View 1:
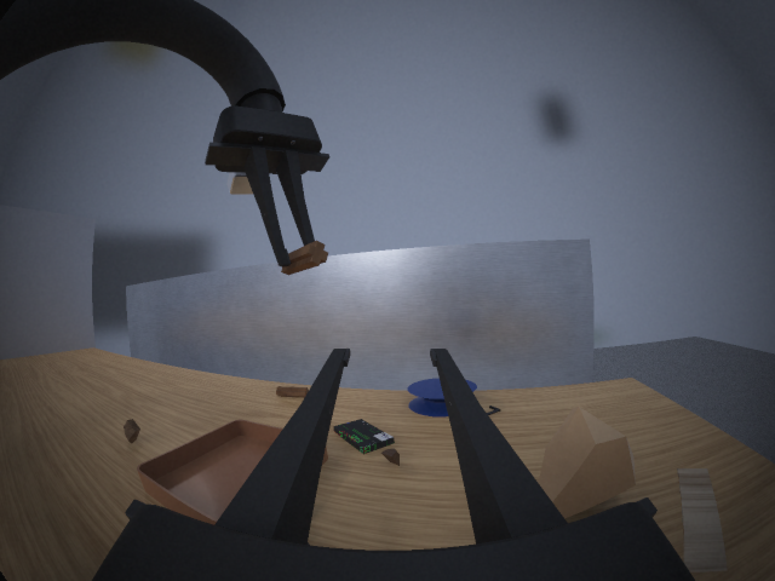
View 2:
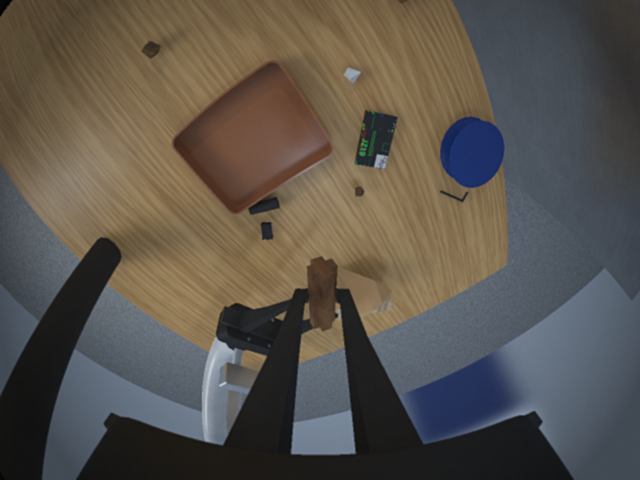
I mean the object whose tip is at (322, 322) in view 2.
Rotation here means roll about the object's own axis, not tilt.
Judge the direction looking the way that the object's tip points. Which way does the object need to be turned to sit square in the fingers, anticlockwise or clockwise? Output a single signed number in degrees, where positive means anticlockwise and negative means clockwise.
-26.0
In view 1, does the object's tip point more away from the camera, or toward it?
Toward
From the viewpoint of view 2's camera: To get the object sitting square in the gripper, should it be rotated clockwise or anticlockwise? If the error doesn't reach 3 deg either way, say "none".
Clockwise
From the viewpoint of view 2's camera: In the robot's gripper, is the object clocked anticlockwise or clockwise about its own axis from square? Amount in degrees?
Anticlockwise, 26.0 deg
